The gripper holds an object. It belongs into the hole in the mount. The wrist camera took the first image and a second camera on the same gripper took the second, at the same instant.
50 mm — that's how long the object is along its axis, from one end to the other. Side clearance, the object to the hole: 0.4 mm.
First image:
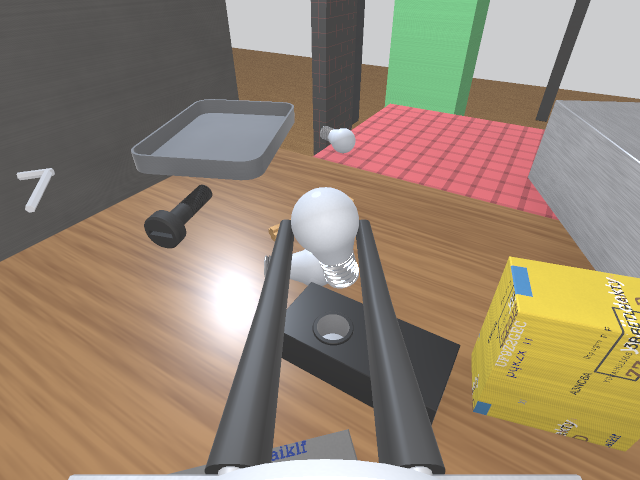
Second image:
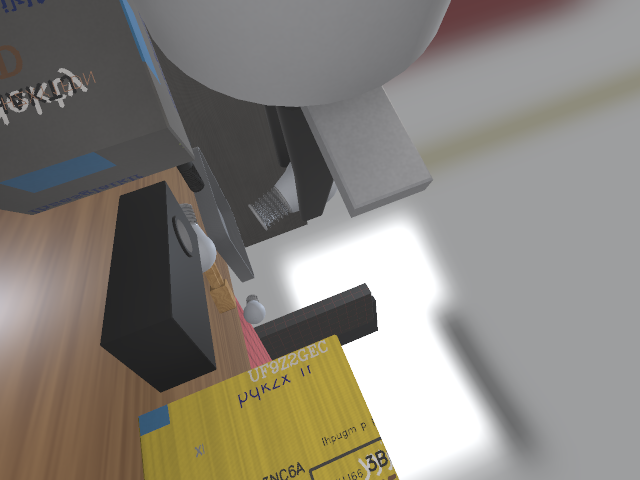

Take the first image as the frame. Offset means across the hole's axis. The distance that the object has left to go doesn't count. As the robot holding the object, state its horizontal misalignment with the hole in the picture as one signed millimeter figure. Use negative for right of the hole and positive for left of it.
-4.2 mm
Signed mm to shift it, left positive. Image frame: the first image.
4.2 mm
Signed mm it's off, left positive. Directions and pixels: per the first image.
-4.2 mm
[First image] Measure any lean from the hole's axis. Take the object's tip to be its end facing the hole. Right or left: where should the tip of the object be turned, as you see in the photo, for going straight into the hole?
left
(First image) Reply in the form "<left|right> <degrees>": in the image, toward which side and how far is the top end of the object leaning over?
left 14
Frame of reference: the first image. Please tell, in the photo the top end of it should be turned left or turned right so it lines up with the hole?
right
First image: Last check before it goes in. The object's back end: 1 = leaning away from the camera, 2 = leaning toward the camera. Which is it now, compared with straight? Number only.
2
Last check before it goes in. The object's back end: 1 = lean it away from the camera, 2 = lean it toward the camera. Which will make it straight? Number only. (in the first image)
1
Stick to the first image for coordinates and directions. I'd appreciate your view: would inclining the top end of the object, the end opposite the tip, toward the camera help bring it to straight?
No
